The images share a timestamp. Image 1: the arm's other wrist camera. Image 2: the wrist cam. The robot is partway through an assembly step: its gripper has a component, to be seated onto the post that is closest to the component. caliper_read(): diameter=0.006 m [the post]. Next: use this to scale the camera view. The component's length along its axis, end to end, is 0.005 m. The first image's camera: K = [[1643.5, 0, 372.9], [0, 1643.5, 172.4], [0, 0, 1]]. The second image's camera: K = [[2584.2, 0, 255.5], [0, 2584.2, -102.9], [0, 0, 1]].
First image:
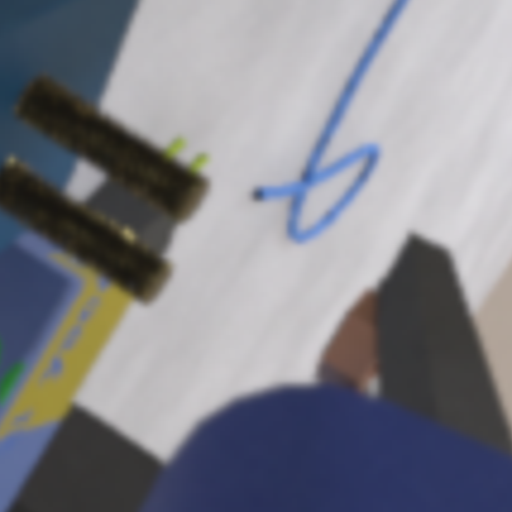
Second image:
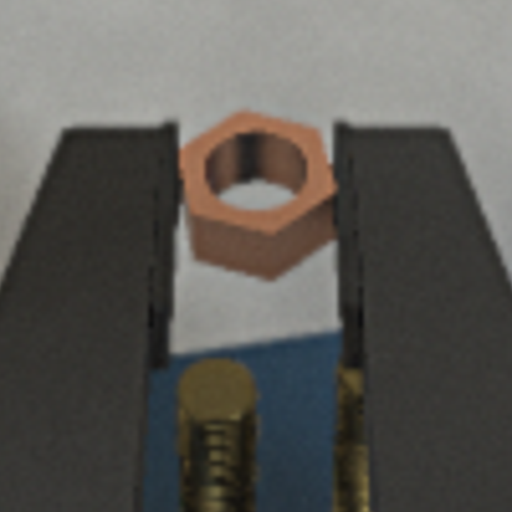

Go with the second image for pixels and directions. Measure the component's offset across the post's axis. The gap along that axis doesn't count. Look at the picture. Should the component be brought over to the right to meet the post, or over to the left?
left
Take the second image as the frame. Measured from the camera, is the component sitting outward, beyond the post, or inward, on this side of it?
Inward
